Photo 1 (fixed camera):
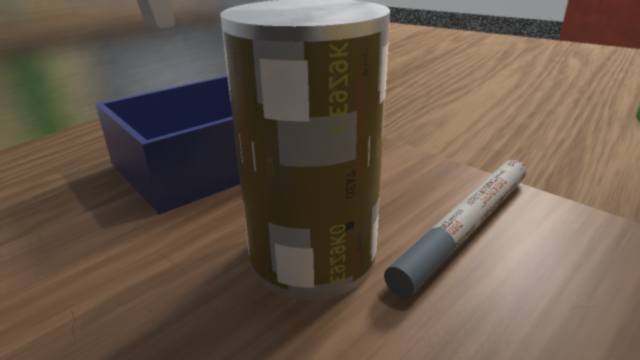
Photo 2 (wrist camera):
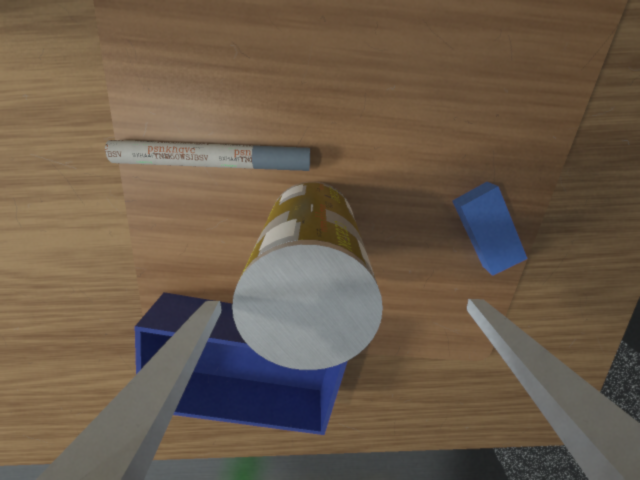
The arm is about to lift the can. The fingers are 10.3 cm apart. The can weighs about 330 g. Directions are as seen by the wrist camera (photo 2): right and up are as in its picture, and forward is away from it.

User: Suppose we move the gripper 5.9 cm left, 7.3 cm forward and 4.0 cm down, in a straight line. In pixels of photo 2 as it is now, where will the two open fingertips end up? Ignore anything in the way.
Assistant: (165, 342) and (324, 341)

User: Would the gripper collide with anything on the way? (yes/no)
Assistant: no

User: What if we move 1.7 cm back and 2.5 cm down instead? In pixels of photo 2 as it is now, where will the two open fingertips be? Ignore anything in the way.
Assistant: (205, 386) and (490, 383)

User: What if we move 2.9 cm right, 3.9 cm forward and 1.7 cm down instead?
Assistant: (297, 321) and (486, 320)

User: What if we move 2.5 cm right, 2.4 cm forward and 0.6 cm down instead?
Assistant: (286, 307) and (493, 306)
